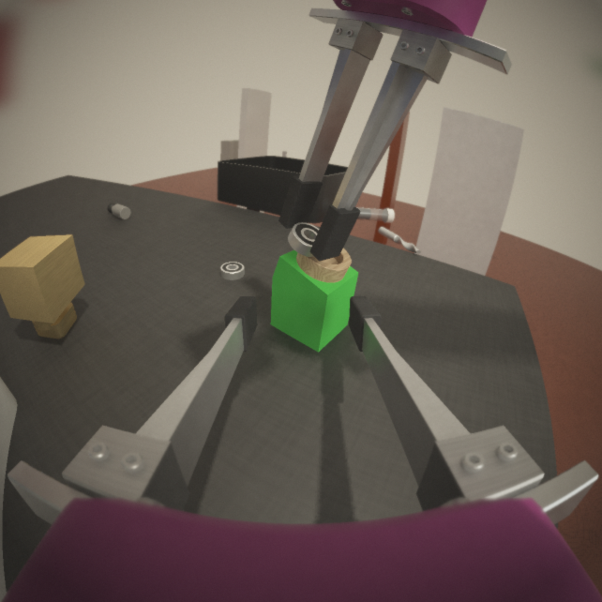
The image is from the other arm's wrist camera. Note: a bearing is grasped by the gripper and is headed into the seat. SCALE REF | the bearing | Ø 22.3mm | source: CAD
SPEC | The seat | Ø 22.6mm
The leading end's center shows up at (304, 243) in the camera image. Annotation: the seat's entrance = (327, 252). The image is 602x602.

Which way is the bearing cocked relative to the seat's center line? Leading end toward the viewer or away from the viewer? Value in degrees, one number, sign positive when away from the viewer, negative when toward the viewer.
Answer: 5

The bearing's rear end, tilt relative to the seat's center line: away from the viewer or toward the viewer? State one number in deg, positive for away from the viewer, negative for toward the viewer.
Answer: -5

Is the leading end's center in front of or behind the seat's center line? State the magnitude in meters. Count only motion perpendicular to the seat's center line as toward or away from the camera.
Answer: 0.0049 m in front

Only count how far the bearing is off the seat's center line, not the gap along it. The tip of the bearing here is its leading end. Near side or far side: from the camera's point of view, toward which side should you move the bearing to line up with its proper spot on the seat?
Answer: Far side

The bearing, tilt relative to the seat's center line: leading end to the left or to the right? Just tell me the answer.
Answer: Left

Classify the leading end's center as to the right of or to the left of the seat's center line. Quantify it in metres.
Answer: 0.0145 m left
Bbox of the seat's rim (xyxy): [310, 241, 343, 263]
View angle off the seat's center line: 59°
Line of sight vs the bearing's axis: 54°
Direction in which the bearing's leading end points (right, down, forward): [-0.40, 0.64, 0.65]
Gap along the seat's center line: 0.0021 m
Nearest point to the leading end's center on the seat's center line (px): (328, 249)
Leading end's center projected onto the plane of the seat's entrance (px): (303, 246)
